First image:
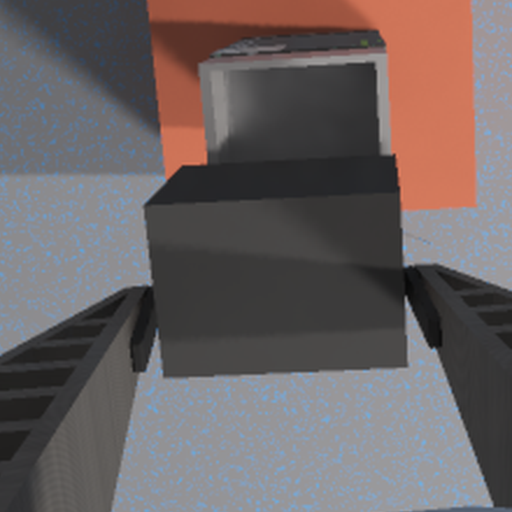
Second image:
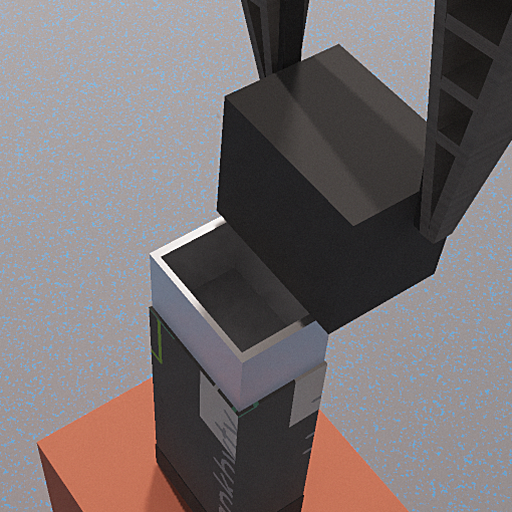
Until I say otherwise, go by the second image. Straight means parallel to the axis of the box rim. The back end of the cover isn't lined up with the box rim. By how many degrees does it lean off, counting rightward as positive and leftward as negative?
+2°
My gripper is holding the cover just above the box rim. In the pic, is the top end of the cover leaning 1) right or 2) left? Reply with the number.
1
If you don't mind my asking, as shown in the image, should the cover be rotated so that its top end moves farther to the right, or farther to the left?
Its top end should move 2° farther to the left.
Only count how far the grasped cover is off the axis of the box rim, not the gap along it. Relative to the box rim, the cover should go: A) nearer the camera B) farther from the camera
A
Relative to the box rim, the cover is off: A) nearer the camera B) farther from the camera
B
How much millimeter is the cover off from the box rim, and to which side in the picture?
16.2 mm to the right
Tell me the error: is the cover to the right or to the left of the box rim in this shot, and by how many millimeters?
To the right, 16.2 millimeters
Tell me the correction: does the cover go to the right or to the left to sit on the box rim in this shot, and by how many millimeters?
To the left, 16.2 millimeters
